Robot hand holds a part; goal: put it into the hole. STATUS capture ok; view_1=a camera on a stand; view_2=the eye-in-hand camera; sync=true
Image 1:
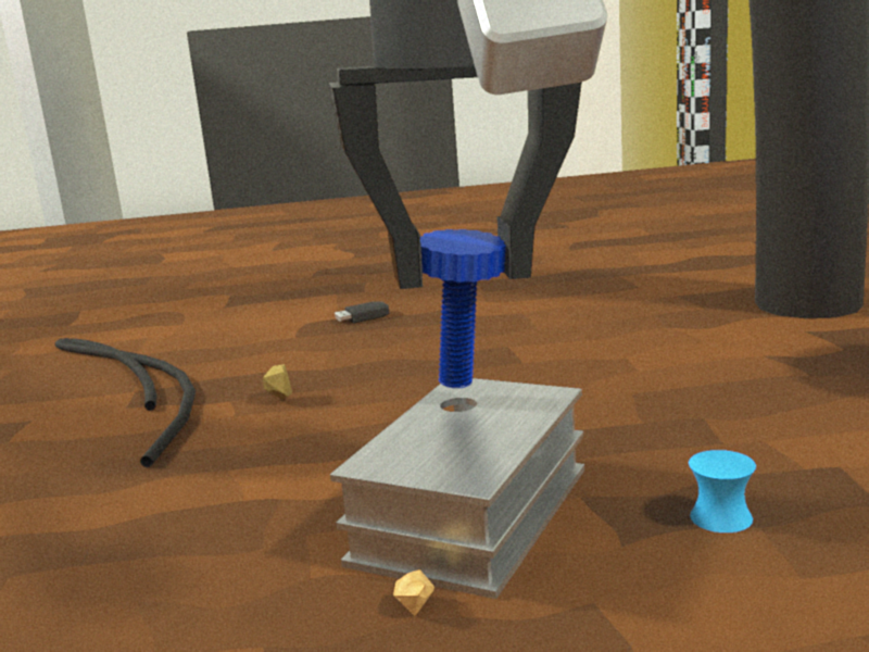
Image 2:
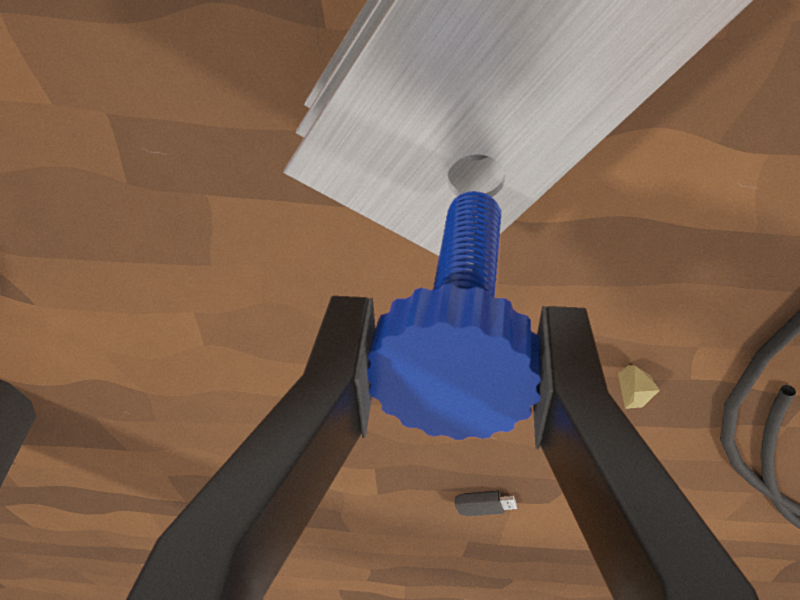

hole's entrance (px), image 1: (458,404)
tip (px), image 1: (455,381)
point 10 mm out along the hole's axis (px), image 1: (457,384)
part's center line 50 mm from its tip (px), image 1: (459,278)
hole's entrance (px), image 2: (476,178)
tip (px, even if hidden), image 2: (474,212)
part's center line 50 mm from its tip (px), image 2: (458,332)
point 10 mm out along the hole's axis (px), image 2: (476,200)
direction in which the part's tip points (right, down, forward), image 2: [0.16, -0.66, 0.73]
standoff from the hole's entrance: 9.2 mm
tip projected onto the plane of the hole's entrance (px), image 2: (474,193)
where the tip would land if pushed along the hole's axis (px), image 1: (457,400)
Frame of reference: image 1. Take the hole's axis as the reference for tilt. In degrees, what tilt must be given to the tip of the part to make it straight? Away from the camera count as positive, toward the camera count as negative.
-5°
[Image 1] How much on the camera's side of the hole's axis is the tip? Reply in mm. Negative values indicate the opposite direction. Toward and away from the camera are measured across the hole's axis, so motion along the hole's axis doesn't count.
-5.3
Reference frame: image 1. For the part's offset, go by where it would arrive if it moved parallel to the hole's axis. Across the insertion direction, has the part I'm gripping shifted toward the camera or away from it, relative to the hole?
It has shifted away from the camera.
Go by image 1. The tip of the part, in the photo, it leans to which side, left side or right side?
left
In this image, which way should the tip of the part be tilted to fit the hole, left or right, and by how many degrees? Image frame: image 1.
Right, 6 degrees
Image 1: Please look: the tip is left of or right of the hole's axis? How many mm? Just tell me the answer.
left, 0.5 mm
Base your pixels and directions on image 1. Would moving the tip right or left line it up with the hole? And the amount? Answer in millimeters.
right, 0.5 mm
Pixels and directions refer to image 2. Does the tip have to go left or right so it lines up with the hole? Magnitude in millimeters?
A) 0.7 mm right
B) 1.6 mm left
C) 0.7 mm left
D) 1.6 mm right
A
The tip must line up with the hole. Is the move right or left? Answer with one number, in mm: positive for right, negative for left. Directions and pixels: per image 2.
0.7
